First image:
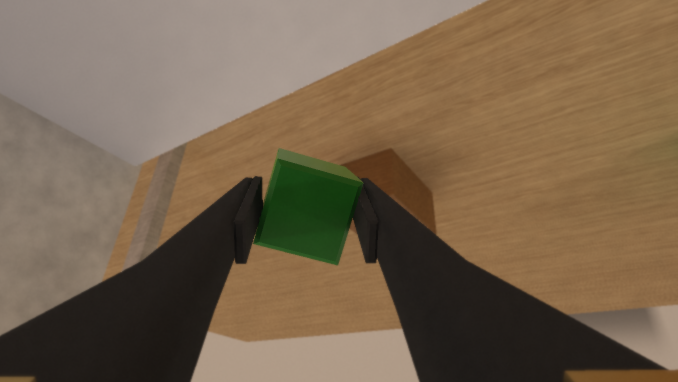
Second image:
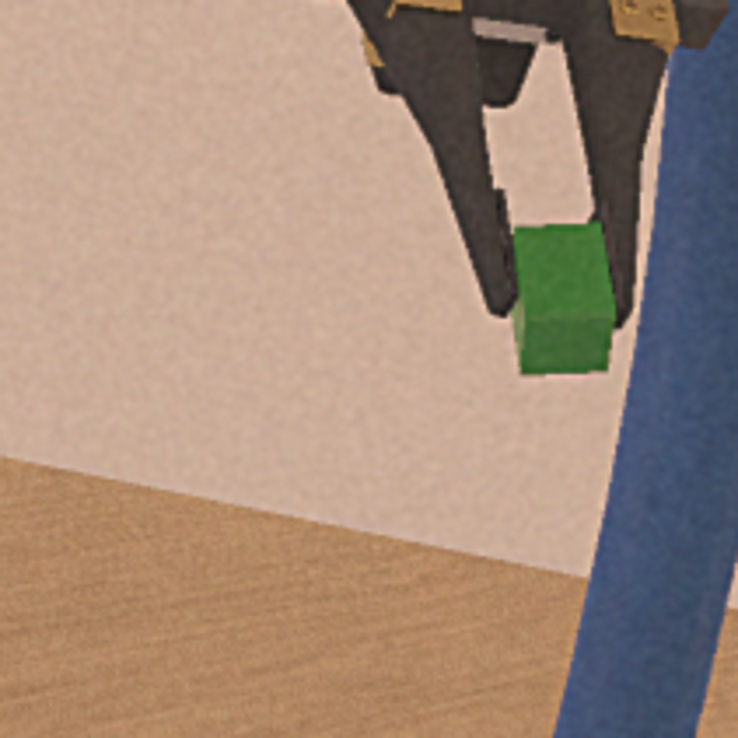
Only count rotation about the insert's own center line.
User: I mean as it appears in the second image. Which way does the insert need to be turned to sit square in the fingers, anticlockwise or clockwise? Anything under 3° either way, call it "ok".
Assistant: Clockwise

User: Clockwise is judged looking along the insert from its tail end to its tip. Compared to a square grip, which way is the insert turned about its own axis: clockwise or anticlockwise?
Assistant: Clockwise
